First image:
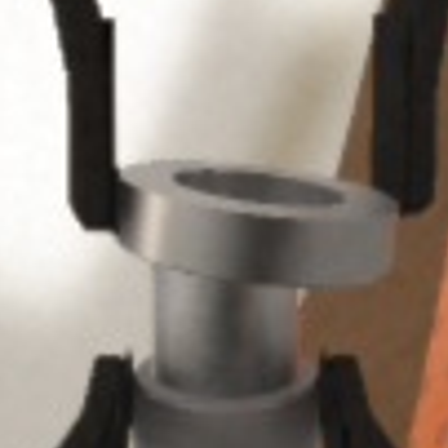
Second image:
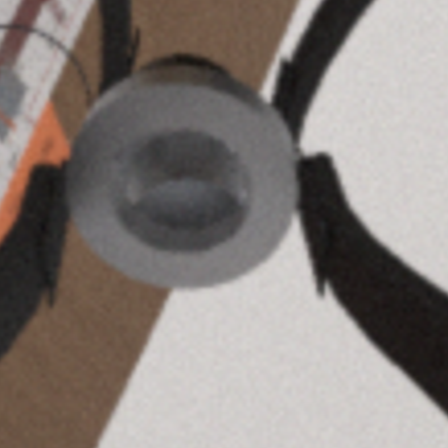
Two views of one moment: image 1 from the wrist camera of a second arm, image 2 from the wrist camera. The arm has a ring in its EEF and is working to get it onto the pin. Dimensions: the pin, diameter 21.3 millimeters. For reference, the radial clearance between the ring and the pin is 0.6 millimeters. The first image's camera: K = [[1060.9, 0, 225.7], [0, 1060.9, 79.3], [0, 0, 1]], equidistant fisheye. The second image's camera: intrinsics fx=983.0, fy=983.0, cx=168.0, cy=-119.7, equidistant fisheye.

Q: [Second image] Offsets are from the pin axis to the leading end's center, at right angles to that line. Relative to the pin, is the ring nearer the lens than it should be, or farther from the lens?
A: Nearer
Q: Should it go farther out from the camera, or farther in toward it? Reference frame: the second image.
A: Farther out from the camera, 14 mm.
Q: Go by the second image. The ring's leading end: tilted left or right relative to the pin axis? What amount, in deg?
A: Right, 7°
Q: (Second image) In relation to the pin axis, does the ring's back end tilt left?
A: Yes
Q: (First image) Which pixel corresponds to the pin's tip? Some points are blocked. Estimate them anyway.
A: (226, 241)
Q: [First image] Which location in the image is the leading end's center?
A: (251, 248)
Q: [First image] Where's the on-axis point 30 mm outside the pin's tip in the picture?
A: (226, 29)
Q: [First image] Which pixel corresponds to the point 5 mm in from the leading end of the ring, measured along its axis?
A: (256, 210)
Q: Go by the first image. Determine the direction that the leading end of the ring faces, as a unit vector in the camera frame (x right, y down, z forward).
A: [-0.12, 0.99, 0.07]
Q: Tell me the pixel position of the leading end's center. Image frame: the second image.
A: (184, 169)
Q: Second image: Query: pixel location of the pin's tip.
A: (186, 233)
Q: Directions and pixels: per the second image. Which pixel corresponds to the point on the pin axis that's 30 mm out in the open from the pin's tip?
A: (191, 337)
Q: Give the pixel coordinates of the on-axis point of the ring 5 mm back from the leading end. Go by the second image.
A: (181, 183)
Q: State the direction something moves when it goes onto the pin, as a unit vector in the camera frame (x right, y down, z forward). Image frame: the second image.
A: [0.00, -0.17, 0.98]
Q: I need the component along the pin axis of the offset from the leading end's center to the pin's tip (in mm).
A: 2 mm
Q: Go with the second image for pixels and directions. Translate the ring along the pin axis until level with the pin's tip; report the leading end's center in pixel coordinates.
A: (184, 163)
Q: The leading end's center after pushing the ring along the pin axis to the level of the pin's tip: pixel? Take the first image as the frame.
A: (251, 265)
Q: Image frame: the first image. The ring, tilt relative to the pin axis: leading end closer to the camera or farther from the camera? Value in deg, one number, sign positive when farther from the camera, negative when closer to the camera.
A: -1
